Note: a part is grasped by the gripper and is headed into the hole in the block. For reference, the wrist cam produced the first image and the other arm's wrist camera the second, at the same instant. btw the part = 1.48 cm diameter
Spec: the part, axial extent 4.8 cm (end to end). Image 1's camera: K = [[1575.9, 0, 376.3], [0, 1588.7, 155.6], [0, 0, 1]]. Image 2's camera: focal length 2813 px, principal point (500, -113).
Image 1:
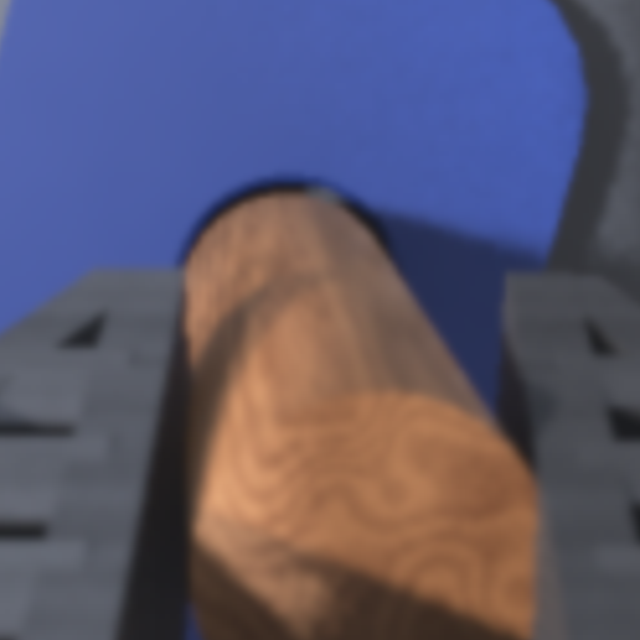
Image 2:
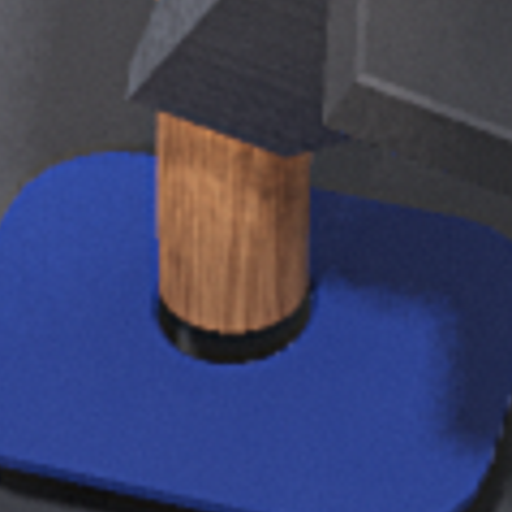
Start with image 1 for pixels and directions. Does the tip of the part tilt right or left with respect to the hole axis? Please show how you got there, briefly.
Tip at (287, 298)
30 mm back along its center line: (329, 430)
If it were straight, that would be at (287, 406)
The difference has a component of 41.6 px right
At about 19.35 px/mm, that's 41.6 / 19.35 = 2.1 mm
Its tail end leans asin(2.1 / 30) = 4° that way, so its tip points left
Answer: left
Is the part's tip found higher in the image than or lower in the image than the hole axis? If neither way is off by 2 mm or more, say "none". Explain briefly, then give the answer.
Tip at (287, 298), hole at (289, 290)
Gap along the axis ≈ 3.3 mm
Pushed straight in, it lands at (287, 290)
Its miss has a component of 0.1 px down in the image
Scale that way ≈ 13.7 px/mm
Offset = 0.1 / 13.7 = 0.0 mm
Answer: none
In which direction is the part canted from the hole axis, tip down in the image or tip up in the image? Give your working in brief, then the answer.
Tip at (287, 298)
30 mm back along its center line: (329, 430)
If it were straight, that would be at (287, 406)
The difference has a component of 25.4 px down in the image
At about 19.09 px/mm, that's 25.4 / 19.09 = 1.3 mm
Its tail end leans asin(1.3 / 30) = 2° that way, so its tip points up in the image
Answer: up
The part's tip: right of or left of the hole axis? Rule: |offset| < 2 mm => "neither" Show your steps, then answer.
Tip at (287, 298), hole at (289, 290)
Gap along the axis ≈ 3.3 mm
Pushed straight in, it lands at (287, 290)
Its miss has a component of 2.0 px left
Scale that way ≈ 13.79 px/mm
Offset = 2.0 / 13.79 = 0.1 mm
Answer: neither
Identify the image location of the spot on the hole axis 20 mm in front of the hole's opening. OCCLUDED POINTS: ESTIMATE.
(289, 350)
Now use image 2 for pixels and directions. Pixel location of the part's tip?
(233, 279)
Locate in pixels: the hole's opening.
(234, 301)
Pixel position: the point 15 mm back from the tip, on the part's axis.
(234, 163)
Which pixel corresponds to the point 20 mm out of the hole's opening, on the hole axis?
(226, 157)
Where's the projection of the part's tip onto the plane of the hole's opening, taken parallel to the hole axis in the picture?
(234, 303)
